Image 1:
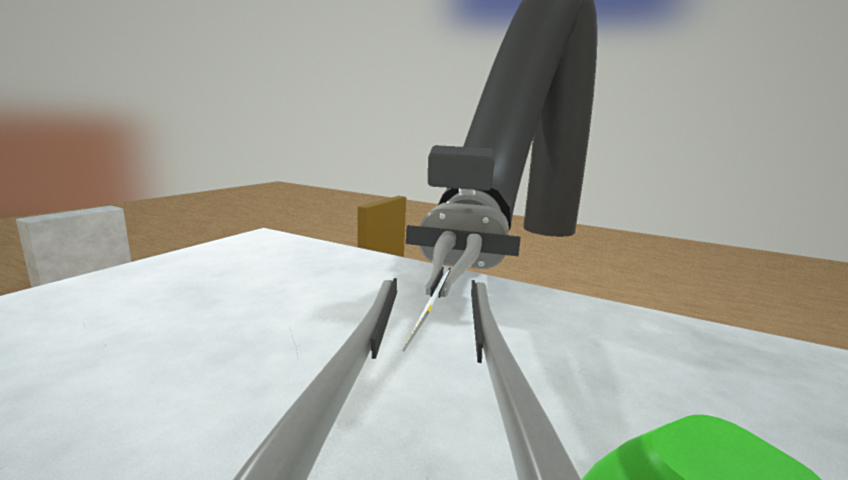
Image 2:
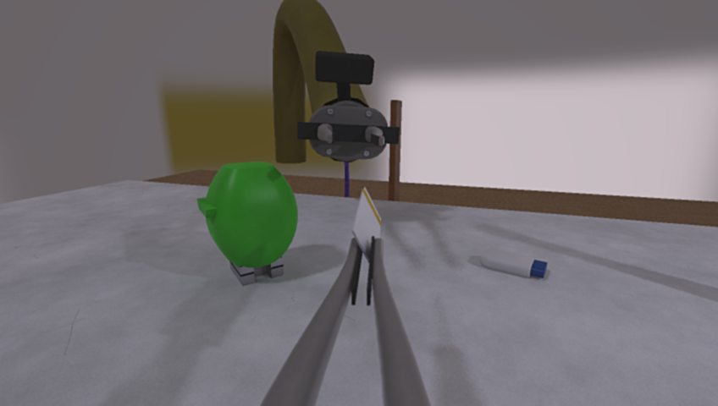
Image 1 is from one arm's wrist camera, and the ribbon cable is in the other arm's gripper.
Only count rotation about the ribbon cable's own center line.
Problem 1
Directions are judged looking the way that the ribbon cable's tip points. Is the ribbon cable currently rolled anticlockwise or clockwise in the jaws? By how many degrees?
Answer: 27 degrees anticlockwise

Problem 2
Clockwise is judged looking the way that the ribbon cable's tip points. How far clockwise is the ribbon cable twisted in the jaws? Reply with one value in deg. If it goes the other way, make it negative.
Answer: -27

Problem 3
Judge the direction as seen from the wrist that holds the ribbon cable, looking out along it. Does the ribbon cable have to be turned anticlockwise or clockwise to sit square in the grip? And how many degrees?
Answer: 27 degrees clockwise

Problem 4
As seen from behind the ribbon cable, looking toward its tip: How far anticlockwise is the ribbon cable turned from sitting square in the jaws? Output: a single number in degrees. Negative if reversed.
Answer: 27

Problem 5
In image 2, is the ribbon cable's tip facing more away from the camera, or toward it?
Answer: away
